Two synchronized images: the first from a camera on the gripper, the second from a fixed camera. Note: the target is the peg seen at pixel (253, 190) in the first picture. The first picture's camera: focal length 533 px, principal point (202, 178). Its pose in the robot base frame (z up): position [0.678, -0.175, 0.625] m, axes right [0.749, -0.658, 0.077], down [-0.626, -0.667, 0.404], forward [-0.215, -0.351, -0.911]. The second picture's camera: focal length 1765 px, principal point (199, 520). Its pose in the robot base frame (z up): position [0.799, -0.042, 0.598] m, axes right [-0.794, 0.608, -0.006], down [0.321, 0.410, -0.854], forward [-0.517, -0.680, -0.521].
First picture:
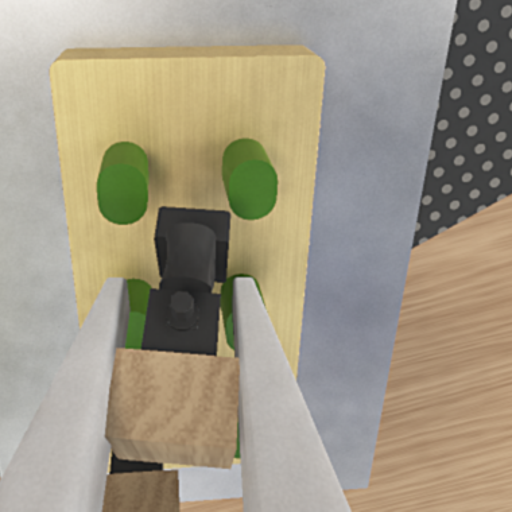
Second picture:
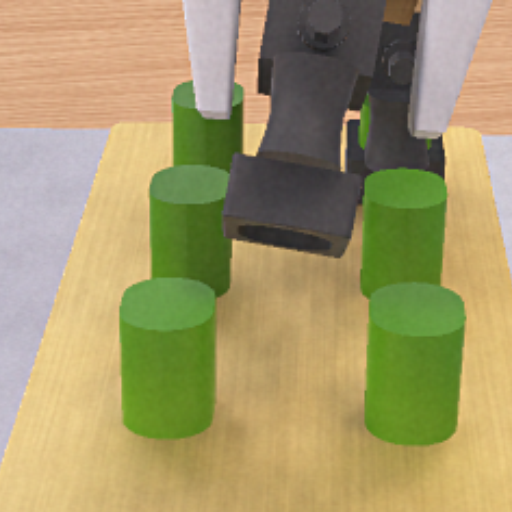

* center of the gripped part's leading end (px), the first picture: (195, 231)
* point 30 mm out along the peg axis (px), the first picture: (273, 244)
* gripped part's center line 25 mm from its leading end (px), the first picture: (186, 316)
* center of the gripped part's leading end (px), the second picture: (284, 238)
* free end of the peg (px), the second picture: (167, 303)
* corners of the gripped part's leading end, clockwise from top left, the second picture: (221, 215), (351, 238), (341, 259), (222, 238)
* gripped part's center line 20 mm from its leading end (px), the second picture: (307, 109)
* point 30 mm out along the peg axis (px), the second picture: (164, 111)
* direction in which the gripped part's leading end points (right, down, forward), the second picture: [-0.18, 0.98, 0.03]
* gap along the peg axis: 7.4 mm
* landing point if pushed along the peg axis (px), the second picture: (283, 282)
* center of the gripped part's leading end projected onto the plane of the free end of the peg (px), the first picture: (193, 219)
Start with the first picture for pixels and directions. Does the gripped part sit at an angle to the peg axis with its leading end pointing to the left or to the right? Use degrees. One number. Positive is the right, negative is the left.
15.1
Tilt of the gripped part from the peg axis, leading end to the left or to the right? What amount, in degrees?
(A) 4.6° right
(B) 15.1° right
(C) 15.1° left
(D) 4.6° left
B
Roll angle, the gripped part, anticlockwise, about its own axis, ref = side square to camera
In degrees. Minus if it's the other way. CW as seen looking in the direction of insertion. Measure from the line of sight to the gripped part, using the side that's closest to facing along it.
3.9
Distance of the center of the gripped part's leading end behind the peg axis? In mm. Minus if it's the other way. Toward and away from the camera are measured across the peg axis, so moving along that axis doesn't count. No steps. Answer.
4.4
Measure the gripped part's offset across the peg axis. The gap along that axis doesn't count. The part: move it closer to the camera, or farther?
Closer
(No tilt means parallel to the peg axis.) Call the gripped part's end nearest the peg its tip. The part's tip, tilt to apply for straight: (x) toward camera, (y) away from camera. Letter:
y
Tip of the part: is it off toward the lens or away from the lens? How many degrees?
Toward the lens, 27.9°
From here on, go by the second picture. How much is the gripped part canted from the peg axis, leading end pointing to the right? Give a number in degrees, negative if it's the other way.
-10.1
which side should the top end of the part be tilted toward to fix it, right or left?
left
